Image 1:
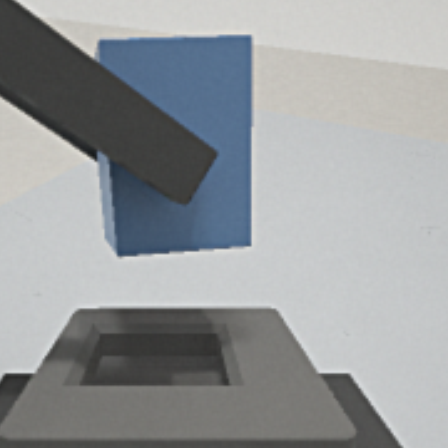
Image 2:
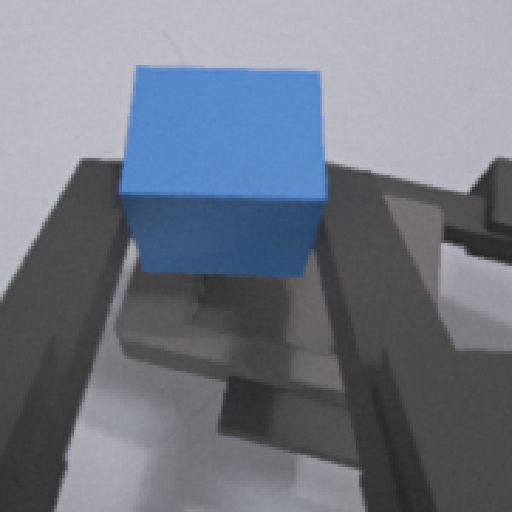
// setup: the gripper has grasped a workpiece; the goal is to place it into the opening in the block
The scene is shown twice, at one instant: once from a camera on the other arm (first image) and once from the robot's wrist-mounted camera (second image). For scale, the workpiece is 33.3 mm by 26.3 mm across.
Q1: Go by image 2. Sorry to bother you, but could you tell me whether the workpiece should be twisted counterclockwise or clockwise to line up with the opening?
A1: Clockwise
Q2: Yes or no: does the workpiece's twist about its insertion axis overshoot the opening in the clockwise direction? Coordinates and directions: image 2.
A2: No
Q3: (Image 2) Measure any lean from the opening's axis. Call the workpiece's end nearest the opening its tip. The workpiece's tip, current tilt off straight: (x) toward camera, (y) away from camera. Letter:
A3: y
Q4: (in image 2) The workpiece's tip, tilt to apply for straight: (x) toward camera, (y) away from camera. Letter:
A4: x
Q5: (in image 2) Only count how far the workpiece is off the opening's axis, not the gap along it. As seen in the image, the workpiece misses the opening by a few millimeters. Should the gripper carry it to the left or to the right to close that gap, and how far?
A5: To the right, 14 mm
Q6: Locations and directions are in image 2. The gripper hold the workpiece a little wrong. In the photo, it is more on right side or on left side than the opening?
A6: Left side
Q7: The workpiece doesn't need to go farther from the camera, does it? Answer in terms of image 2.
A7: No, it doesn't.
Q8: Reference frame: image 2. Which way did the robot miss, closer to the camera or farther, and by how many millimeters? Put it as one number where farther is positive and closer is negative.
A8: +3 mm
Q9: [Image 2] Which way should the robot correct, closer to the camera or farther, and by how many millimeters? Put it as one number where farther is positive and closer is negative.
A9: -3 mm
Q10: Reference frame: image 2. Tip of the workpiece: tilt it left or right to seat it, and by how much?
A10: Left by 2°
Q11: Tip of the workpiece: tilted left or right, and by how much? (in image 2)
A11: Right by 2°
